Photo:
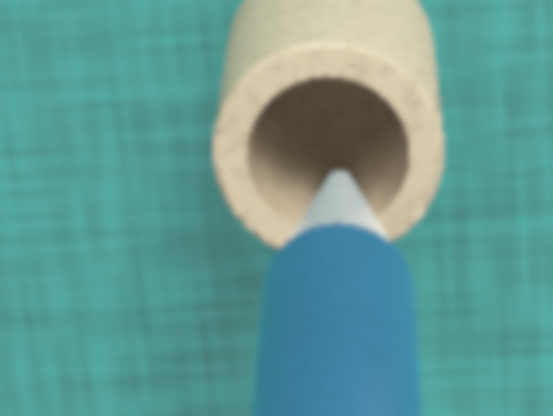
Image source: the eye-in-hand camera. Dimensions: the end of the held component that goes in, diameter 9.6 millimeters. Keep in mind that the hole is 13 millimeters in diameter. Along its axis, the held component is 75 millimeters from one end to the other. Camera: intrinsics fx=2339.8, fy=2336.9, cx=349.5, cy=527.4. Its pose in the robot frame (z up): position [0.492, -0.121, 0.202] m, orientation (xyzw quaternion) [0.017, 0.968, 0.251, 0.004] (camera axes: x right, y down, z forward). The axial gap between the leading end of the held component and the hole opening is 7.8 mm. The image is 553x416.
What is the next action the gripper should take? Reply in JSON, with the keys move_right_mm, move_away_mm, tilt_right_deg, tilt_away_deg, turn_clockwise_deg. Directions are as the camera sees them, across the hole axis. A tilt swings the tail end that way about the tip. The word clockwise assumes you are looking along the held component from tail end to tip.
{"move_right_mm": -0.9, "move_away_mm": 0.6, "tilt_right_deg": 0, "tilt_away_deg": 0, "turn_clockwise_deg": 0}
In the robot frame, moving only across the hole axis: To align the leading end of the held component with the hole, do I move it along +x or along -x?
+x
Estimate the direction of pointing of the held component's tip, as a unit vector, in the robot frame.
[0.00, 0.00, -1.00]
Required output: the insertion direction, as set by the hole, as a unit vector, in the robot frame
[0.00, 0.00, -1.00]
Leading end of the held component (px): (339, 182)
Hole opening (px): (328, 154)
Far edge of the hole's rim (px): (327, 231)
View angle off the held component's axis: 21°
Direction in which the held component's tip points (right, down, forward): [0.00, -0.49, 0.87]
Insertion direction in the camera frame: [0.00, -0.49, 0.87]
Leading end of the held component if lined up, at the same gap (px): (327, 190)
